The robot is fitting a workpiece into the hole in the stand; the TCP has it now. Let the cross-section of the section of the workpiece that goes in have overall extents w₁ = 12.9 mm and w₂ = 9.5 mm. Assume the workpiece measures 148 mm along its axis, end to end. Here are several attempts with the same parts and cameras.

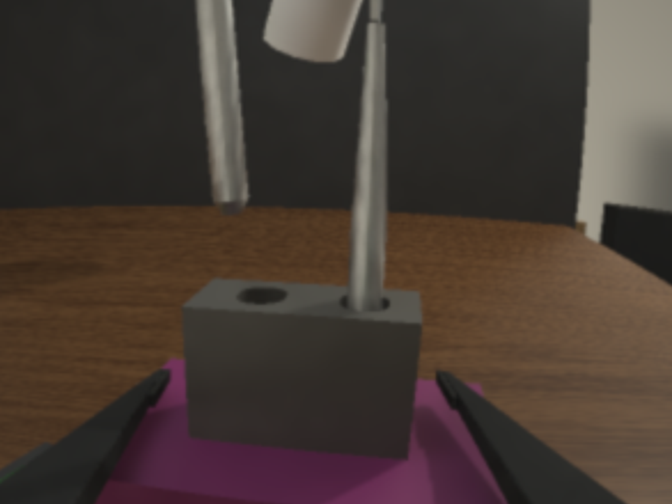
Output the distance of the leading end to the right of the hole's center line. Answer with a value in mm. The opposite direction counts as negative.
-8.3
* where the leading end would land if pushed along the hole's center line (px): (232, 293)
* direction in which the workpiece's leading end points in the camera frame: [0.07, 0.93, 0.35]

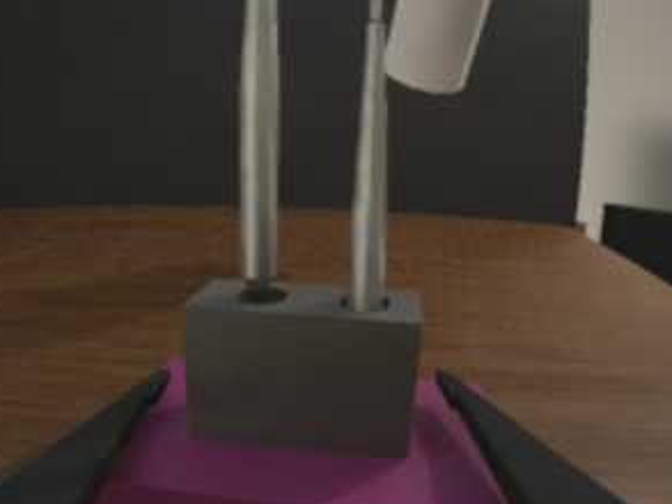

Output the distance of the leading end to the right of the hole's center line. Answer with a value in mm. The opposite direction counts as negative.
-1.0
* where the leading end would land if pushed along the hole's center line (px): (258, 296)
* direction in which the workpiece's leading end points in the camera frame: [-0.02, 0.93, 0.36]

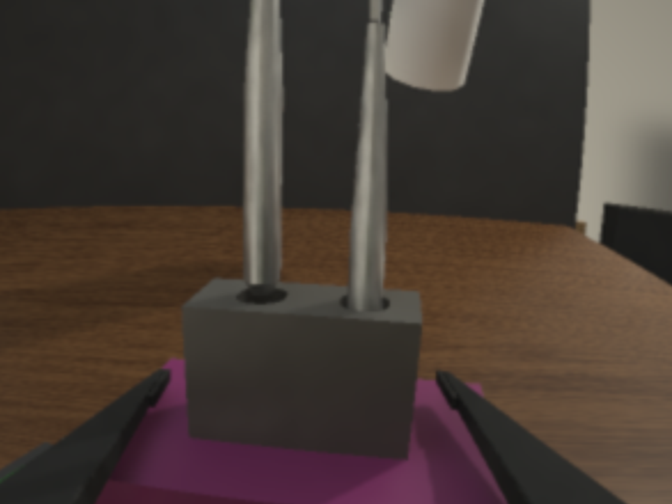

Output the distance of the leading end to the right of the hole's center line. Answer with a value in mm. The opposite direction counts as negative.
0.0
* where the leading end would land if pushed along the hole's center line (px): (262, 295)
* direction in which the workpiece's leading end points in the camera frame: [-0.02, 0.93, 0.36]

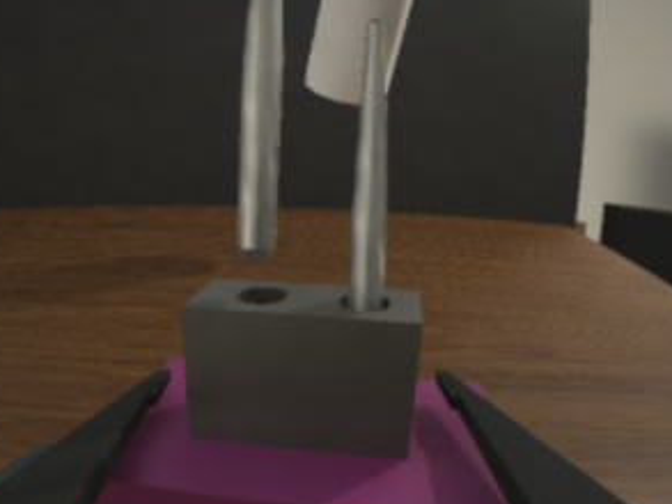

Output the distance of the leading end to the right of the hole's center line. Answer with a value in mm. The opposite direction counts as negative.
-1.7
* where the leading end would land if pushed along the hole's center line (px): (255, 297)
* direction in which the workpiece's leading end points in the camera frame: [-0.04, 0.95, 0.30]

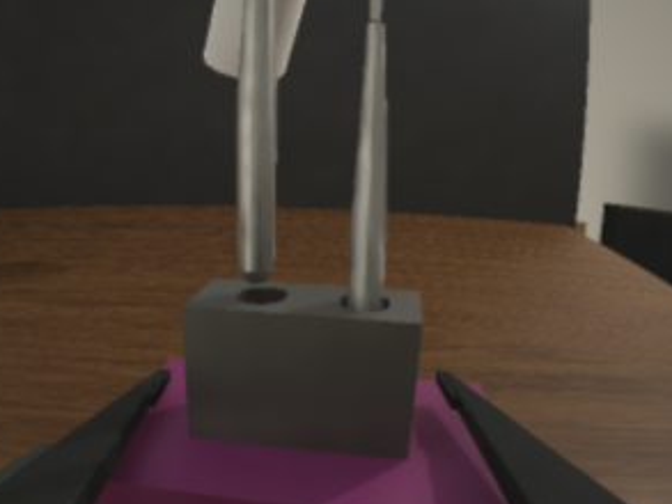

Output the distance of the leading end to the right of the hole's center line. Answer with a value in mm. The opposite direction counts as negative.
-1.6
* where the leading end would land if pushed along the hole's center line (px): (256, 295)
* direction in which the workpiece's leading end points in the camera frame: [-0.02, 0.93, 0.36]

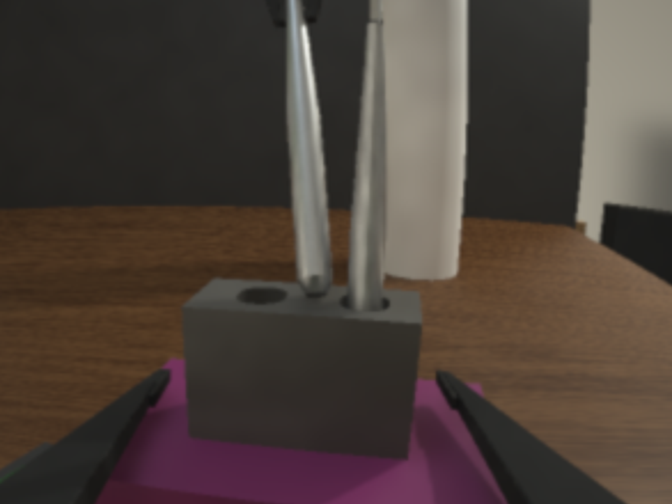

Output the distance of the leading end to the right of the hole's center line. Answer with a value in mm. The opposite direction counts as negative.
15.0

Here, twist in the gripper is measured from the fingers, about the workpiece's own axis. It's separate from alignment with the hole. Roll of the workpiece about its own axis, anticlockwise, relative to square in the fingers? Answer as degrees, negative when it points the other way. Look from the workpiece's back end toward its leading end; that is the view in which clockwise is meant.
2
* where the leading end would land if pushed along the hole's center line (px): (315, 301)
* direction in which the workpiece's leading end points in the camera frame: [0.06, 0.99, -0.12]

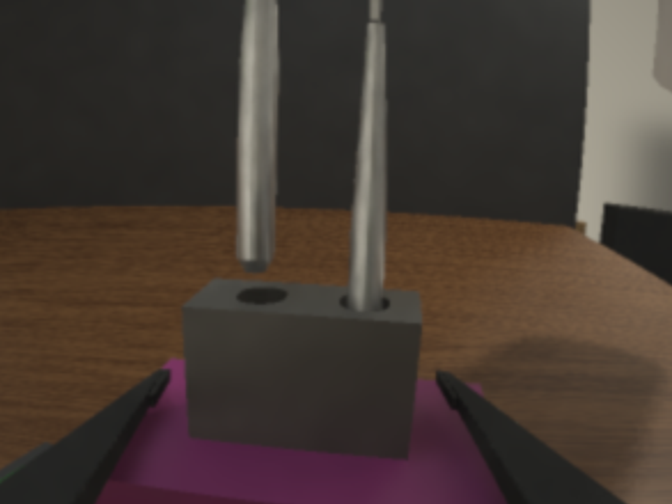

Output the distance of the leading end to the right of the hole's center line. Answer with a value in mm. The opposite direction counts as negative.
-1.8
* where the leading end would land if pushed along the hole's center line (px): (255, 296)
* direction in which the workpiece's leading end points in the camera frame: [-0.03, 0.95, 0.32]

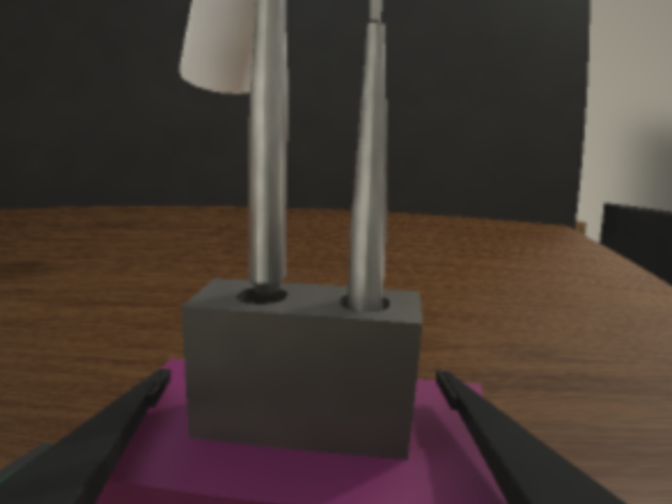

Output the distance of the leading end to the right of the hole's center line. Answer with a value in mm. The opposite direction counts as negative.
1.4
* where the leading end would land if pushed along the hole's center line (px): (266, 294)
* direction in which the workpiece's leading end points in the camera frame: [-0.02, 0.93, 0.36]
